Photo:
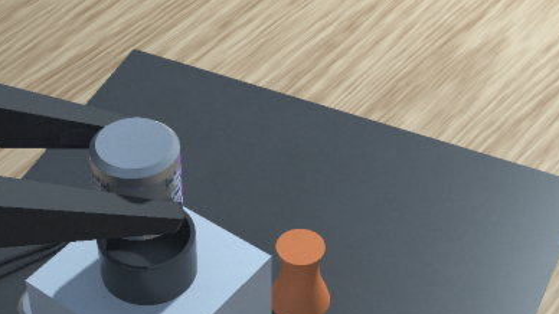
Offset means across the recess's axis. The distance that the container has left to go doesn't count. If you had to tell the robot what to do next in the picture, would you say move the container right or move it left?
I'd say move it right.

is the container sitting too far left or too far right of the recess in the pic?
too far left
